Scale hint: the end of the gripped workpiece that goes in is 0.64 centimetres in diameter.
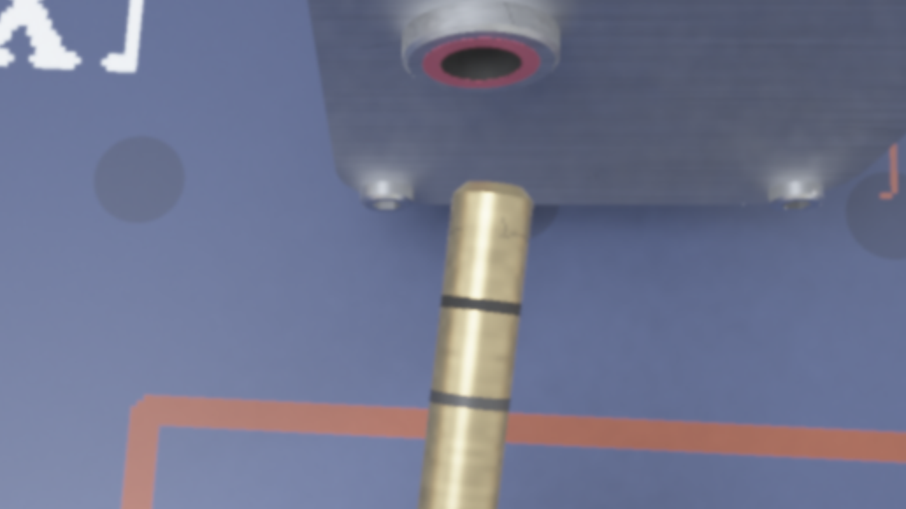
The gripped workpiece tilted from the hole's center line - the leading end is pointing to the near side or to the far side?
near side
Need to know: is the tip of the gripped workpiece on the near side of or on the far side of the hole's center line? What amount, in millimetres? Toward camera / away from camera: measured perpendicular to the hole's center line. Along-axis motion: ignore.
1.7 mm to the near side
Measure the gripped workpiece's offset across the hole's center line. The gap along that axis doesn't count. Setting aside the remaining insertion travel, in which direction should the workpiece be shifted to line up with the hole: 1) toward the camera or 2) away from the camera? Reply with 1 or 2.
2
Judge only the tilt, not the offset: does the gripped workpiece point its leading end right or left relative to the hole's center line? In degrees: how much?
7° right
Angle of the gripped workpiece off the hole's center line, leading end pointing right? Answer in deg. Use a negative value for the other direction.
7
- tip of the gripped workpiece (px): (494, 185)
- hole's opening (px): (481, 63)
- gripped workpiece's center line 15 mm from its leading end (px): (472, 374)
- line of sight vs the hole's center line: 66°
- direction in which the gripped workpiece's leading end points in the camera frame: [0.11, -0.99, -0.02]
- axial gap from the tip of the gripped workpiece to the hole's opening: 11.1 mm
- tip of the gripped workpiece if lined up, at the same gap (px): (482, 192)
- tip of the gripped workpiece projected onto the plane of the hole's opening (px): (492, 54)
